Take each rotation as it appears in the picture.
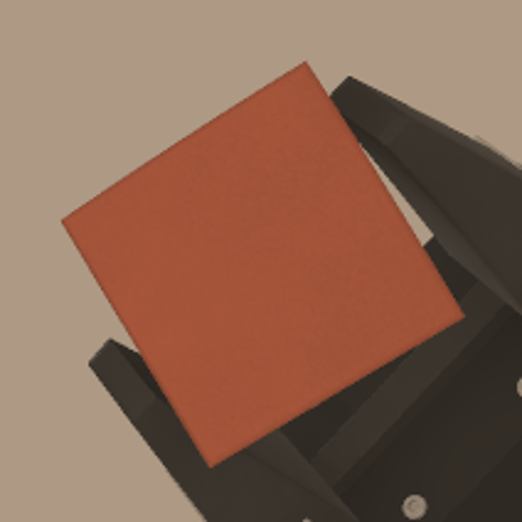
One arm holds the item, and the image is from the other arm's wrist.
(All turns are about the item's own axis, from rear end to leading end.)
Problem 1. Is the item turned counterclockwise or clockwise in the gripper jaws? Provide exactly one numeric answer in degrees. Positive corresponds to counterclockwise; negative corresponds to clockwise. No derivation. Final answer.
-16
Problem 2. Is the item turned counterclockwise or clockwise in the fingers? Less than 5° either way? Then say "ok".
Clockwise
